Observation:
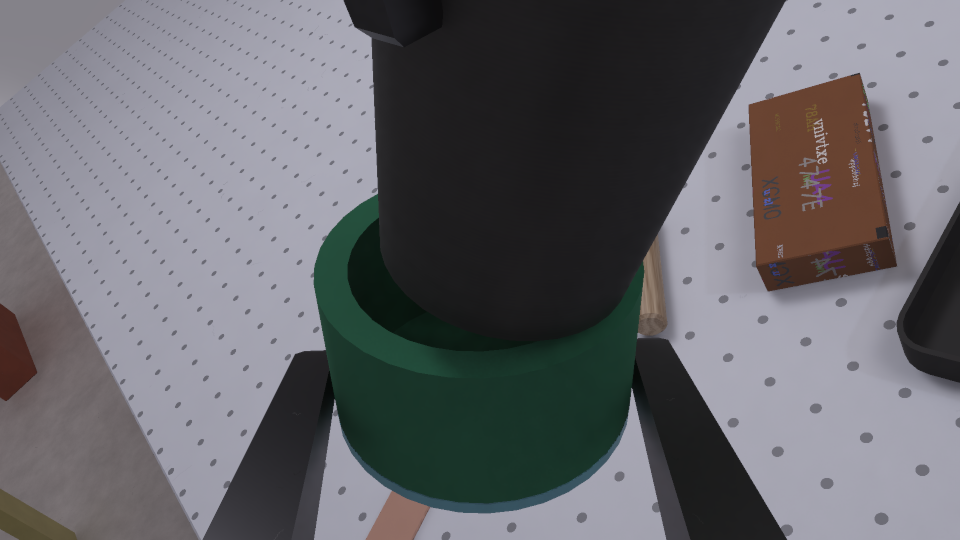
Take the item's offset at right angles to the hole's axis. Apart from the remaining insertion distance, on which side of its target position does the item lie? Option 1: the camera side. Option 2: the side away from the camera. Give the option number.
1

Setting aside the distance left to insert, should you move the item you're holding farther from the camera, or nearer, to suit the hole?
Farther

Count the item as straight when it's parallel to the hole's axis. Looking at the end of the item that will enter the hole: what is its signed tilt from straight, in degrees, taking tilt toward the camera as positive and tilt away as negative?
-3°

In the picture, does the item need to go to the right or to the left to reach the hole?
It needs to go to the left.

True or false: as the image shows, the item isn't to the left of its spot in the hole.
True

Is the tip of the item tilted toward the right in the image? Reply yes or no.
no

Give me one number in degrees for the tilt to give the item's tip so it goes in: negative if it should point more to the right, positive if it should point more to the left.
-11°

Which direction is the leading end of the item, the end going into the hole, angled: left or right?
left
